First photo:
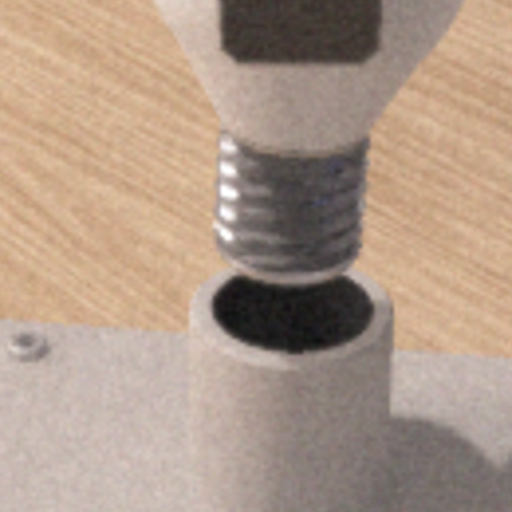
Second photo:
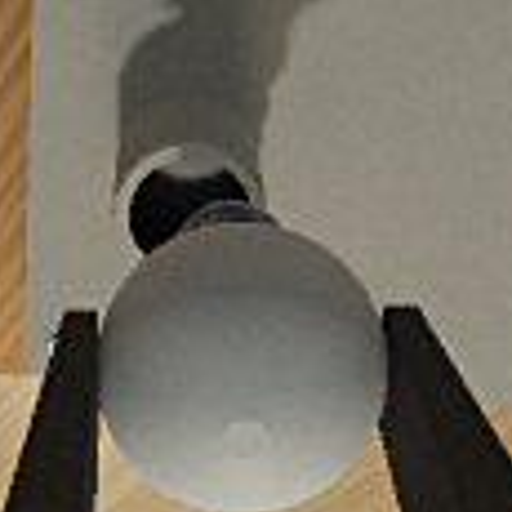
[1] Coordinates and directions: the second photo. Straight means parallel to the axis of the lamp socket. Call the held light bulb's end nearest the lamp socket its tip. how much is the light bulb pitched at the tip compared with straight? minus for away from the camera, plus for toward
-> -2.2°
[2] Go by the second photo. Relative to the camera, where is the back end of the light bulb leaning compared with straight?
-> Toward the camera
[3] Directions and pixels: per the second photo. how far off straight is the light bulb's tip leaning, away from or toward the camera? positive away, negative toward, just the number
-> +2.2°
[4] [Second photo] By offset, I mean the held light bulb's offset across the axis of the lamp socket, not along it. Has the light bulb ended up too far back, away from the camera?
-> Yes
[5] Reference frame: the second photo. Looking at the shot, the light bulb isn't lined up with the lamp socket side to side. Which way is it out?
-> Right
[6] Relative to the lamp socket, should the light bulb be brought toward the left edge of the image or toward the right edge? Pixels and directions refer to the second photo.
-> It should be brought toward the left edge.
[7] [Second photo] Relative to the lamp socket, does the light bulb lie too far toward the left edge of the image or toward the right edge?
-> It lies too far toward the right edge.
